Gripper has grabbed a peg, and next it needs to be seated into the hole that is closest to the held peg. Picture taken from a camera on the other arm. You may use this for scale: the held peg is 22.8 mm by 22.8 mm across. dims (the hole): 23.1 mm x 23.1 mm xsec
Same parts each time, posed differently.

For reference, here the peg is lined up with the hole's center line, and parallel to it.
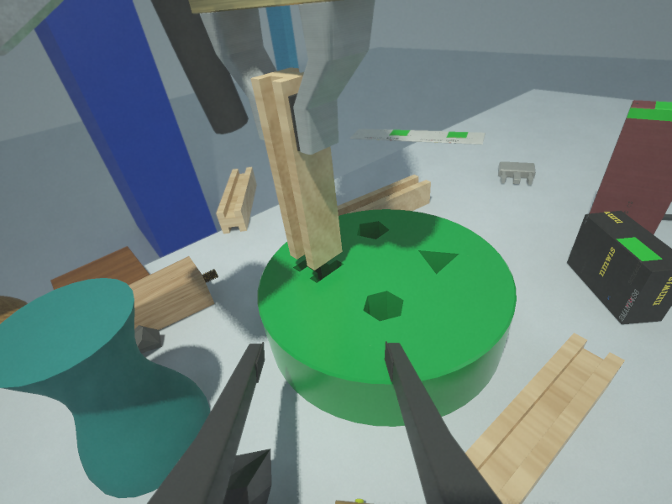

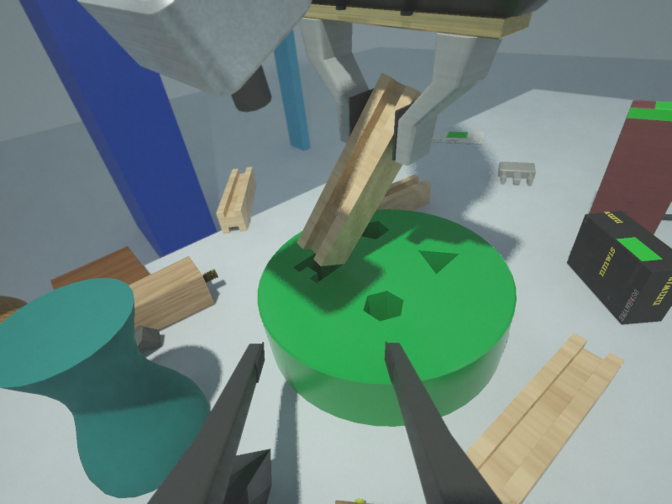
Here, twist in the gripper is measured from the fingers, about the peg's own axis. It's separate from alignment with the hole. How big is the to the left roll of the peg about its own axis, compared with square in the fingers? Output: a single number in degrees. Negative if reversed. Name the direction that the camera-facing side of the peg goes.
-1
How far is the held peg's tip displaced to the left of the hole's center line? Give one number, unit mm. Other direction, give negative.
-2.9
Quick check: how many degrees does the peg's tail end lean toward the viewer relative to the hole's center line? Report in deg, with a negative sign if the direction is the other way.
-7
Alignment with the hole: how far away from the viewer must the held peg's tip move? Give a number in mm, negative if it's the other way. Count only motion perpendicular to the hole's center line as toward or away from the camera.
4.1
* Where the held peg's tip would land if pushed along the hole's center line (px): [323, 269]

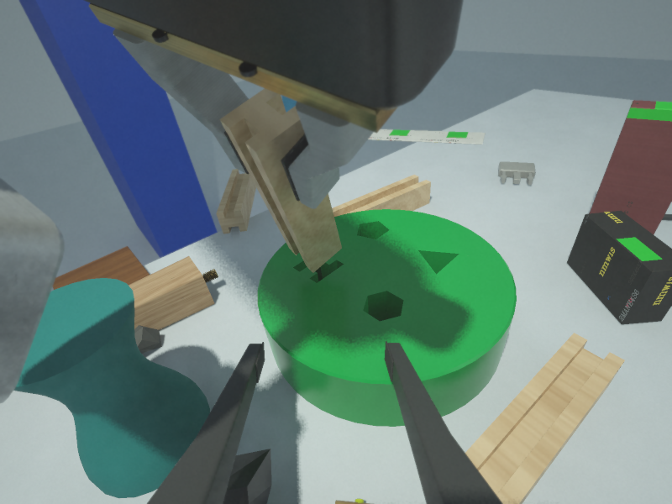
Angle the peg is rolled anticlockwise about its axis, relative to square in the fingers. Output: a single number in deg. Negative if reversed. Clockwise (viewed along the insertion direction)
-13
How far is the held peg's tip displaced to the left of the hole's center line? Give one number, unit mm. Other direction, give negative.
-0.1
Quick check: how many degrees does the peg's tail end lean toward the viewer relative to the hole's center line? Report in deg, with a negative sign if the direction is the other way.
25
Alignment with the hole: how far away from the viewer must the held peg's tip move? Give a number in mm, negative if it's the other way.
2.1
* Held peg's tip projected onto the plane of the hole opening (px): [318, 267]

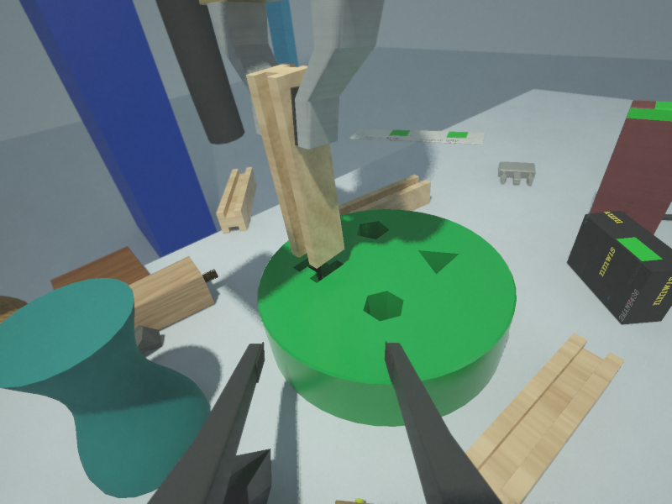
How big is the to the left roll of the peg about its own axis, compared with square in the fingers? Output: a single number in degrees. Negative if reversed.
0
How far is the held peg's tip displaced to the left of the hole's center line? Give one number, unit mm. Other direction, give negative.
-1.5
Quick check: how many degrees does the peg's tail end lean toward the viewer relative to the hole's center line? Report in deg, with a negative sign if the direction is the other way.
0
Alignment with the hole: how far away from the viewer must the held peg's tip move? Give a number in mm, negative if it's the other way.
1.6
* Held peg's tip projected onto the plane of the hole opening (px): [320, 266]

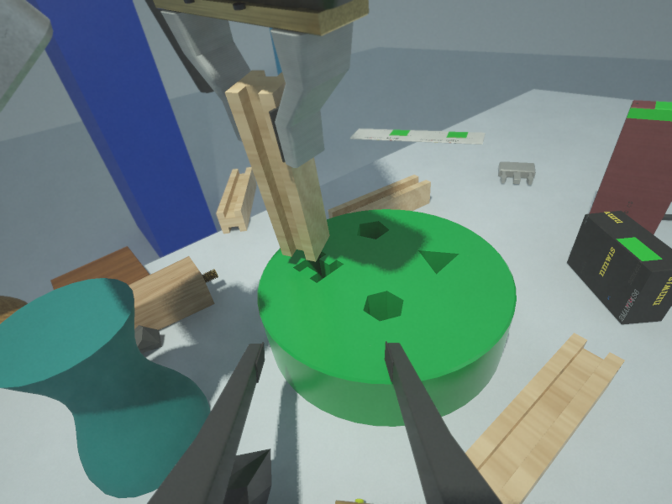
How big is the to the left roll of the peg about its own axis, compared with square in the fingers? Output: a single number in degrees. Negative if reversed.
-24
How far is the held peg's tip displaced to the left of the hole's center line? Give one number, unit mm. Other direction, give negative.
5.0
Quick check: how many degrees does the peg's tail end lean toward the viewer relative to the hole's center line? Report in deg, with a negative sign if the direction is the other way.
9
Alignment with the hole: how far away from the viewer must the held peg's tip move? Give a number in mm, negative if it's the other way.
-8.4
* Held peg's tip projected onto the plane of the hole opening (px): [309, 259]

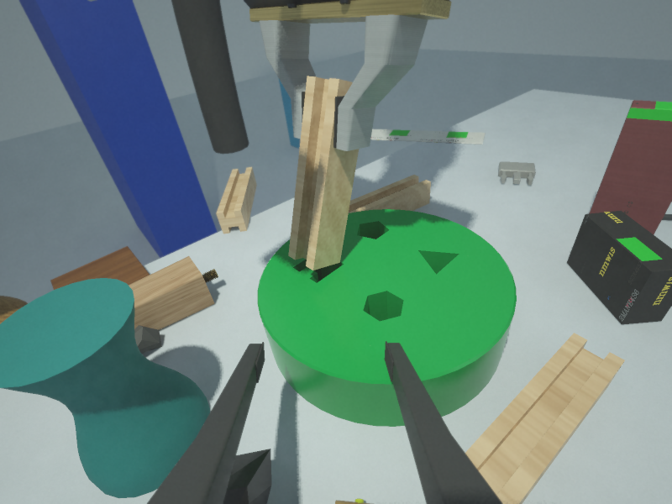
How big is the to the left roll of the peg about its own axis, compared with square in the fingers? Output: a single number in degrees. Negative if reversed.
0
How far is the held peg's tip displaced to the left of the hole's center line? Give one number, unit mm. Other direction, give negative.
1.8
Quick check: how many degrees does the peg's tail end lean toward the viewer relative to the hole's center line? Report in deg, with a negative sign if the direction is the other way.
-12
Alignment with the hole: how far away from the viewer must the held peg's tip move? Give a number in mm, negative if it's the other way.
0.6
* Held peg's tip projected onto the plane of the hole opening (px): [315, 266]

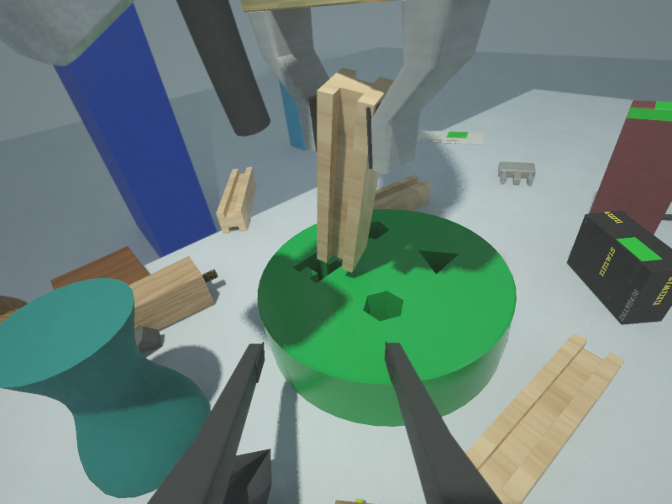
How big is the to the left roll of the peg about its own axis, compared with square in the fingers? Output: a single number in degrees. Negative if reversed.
-21
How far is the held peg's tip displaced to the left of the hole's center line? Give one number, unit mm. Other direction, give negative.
-15.8
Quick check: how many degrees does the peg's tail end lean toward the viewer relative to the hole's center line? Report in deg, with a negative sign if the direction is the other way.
14
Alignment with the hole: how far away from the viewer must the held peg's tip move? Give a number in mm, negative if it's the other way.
4.2
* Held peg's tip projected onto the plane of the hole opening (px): [343, 266]

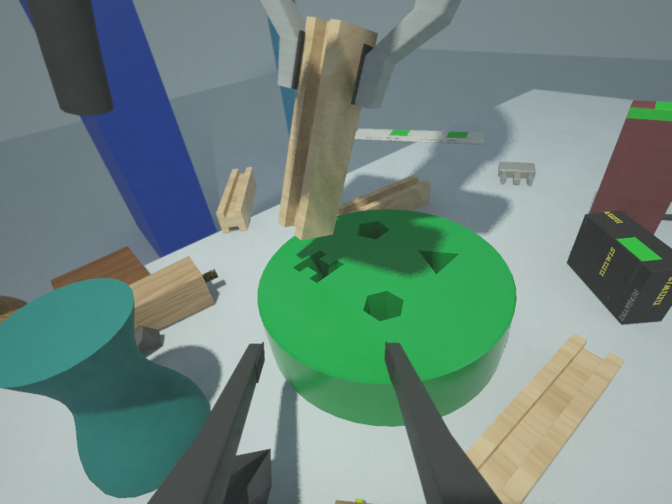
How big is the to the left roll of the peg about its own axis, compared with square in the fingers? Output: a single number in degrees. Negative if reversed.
27
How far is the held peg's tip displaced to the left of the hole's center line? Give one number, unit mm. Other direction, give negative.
3.7
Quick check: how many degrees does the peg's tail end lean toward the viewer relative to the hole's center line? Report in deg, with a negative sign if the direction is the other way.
-7
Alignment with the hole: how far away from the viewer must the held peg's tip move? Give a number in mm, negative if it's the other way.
2.4
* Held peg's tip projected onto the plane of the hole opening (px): [312, 269]
